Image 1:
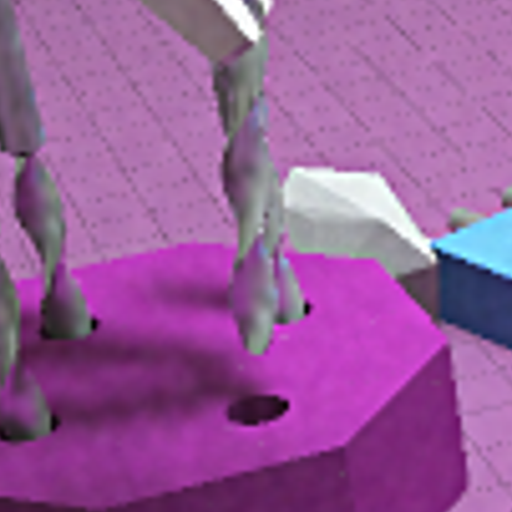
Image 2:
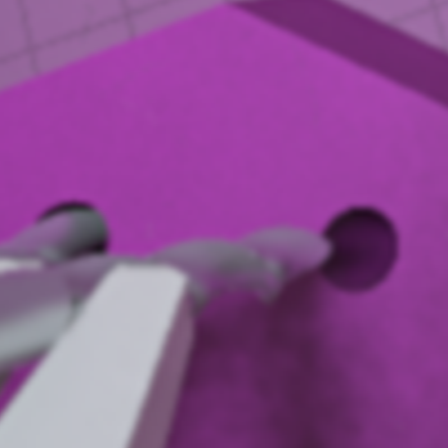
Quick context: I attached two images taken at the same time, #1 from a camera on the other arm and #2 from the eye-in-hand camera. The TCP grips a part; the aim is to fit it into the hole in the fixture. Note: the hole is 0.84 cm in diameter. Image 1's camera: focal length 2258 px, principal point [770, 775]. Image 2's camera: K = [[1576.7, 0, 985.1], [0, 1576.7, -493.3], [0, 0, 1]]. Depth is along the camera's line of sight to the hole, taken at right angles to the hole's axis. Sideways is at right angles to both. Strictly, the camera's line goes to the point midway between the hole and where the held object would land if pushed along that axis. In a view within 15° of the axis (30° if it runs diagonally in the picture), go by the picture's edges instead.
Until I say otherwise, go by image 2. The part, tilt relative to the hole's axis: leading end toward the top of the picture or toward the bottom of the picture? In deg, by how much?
6.9° down

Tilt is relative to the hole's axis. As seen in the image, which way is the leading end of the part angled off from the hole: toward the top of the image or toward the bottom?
bottom

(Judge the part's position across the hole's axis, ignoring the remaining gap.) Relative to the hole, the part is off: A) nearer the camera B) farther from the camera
B

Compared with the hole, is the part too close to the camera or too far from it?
Too far

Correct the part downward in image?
Yes
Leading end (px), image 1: [254, 344]
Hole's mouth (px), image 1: [257, 409]
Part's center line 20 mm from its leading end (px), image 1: [247, 195]
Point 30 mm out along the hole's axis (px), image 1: [211, 188]
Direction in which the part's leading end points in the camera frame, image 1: [-0.09, 0.81, 0.58]
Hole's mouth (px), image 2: [358, 249]
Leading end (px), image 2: [298, 258]
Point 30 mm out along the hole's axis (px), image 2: [223, 331]
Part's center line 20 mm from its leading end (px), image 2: [205, 278]
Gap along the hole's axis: 8 mm
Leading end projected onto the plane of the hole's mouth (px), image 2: [329, 240]
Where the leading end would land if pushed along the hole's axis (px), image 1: [265, 398]
